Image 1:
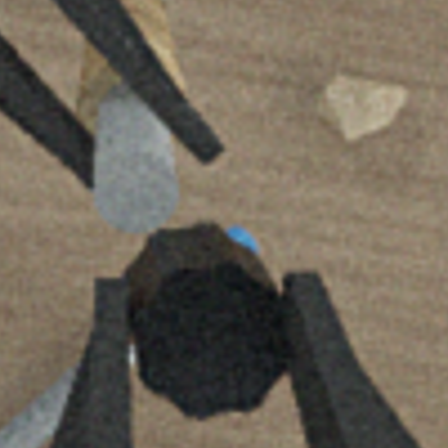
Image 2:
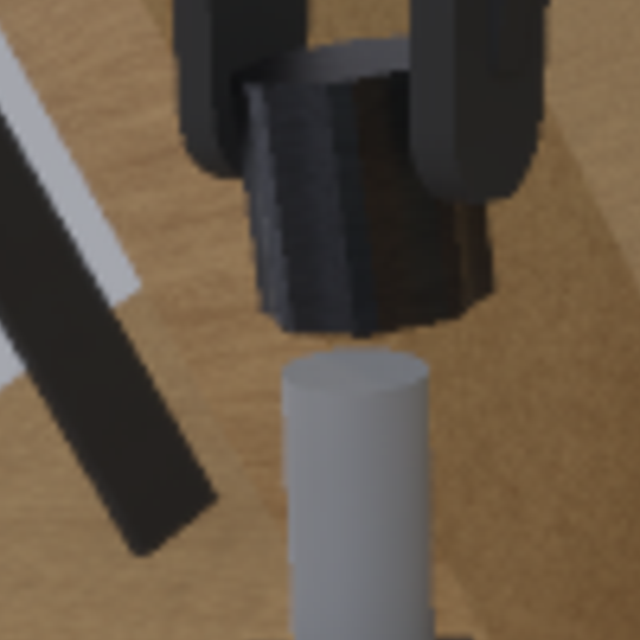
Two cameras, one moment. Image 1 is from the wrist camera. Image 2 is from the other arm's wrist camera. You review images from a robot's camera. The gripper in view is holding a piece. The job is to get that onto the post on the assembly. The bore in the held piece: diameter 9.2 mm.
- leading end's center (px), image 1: (193, 291)
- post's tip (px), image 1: (135, 191)
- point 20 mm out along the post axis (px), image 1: (138, 250)
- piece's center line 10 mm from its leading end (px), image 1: (204, 320)
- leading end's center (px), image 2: (377, 303)
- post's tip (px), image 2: (354, 370)
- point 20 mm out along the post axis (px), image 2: (344, 43)
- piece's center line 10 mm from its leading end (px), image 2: (360, 157)
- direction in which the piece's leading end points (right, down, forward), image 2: [0.16, 0.94, 0.30]
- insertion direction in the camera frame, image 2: [0.08, 0.95, 0.31]
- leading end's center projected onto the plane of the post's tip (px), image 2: (377, 314)
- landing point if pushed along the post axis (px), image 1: (192, 289)
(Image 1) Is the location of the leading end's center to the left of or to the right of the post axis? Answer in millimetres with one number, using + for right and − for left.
+5
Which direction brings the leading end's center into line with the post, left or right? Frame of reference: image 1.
left
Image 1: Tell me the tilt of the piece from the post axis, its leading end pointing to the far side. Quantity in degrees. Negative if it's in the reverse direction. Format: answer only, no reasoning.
+3
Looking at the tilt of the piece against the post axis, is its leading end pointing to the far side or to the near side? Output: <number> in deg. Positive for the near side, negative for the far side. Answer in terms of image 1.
-3
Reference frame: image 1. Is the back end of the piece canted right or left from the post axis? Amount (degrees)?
4 degrees right
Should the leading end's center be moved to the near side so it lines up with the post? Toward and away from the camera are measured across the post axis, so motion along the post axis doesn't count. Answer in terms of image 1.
yes
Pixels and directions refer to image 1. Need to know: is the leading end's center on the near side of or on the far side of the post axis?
far side
